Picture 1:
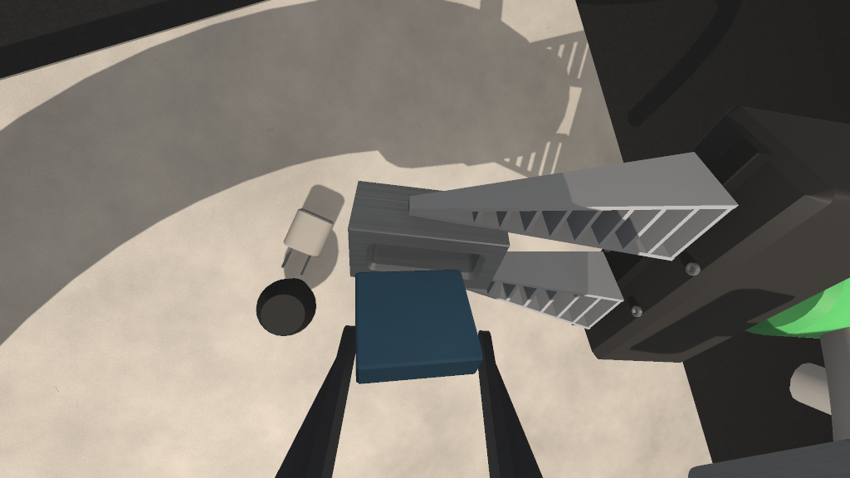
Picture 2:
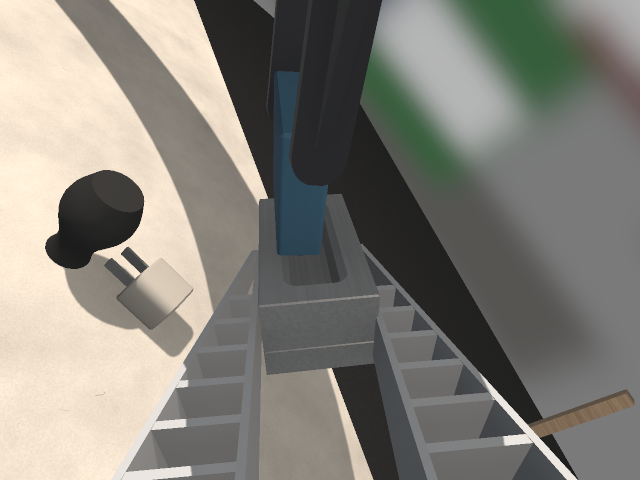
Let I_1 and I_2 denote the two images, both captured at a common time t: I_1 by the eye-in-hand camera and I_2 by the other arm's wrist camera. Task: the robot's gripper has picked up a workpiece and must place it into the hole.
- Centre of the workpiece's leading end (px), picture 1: (408, 279)
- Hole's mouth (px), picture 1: (424, 262)
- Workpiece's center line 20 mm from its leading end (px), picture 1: (414, 326)
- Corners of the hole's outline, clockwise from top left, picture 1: (371, 246), (481, 257), (472, 277), (371, 267)
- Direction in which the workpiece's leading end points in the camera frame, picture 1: [-0.14, -0.72, 0.68]
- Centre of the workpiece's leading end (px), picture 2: (294, 213)
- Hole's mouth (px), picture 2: (308, 238)
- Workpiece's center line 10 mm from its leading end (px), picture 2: (295, 185)
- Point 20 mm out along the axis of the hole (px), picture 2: (306, 177)
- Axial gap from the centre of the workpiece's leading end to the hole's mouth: 6 mm
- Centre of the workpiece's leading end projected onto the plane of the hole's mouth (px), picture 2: (294, 229)
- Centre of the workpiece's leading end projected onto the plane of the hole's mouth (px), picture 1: (408, 266)
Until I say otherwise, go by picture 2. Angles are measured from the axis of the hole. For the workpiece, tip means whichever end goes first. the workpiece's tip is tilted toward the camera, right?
no
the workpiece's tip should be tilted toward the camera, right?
yes
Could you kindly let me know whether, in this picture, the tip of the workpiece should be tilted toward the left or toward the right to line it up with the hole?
The tip should be tilted toward the right.
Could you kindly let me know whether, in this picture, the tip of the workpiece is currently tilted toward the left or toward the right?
The tip is tilted toward the left.
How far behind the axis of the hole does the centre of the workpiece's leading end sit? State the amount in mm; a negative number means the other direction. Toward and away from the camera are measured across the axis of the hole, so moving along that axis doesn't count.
6
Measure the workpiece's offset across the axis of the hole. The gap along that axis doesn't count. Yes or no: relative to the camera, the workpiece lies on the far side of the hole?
Yes
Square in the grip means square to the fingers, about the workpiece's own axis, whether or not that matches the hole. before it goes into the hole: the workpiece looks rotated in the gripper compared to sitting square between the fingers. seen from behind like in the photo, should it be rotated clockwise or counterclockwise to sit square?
counterclockwise
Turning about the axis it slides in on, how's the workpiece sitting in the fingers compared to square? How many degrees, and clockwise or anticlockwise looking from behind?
5.5 degrees clockwise
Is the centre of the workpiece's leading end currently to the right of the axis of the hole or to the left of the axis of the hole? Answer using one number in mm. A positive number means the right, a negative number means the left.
-4
